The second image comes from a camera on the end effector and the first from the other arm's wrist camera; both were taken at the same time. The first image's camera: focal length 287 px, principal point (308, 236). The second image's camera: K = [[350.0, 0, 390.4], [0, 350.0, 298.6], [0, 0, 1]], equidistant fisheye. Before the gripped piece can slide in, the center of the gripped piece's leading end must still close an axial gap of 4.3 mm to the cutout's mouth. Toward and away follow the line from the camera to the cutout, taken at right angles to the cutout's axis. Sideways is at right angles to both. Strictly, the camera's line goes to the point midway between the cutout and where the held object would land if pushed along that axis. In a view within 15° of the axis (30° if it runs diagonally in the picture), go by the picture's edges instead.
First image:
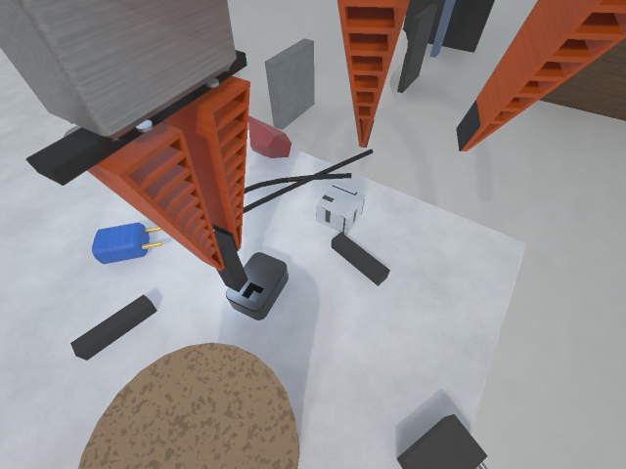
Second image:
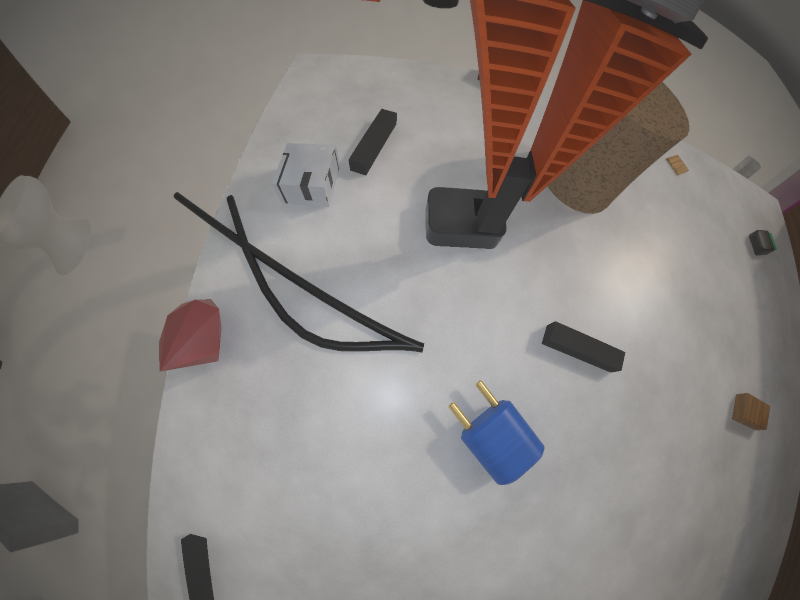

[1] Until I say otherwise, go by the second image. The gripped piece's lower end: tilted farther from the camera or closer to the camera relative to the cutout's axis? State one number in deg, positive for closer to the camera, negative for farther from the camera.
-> 0.0
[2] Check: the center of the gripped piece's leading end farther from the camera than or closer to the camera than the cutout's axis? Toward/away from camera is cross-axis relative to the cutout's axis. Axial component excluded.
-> Closer
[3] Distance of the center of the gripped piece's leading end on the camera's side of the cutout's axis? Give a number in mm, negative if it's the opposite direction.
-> 12.0
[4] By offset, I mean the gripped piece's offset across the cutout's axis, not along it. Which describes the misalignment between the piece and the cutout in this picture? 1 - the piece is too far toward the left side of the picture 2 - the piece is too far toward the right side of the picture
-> 2
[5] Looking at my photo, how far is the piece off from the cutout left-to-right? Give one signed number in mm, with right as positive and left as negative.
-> +6.2 mm
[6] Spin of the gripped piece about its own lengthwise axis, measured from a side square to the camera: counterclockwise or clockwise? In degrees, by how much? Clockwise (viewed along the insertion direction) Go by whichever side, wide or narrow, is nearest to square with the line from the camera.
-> Counterclockwise, 27.0 degrees
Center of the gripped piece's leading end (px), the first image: (237, 282)
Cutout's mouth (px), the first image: (252, 291)
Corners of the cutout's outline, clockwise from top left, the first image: (250, 282), (264, 288), (255, 302), (241, 295)
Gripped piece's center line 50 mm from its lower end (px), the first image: (219, 245)
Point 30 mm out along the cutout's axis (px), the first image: (244, 272)
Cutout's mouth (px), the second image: (484, 207)
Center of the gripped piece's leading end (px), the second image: (487, 223)
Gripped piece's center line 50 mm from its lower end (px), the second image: (513, 173)
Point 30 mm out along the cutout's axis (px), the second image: (496, 179)
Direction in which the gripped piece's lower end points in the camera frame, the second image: [0.00, 0.28, 0.96]
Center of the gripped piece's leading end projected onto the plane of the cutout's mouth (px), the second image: (486, 226)
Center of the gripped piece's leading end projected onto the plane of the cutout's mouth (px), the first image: (238, 285)
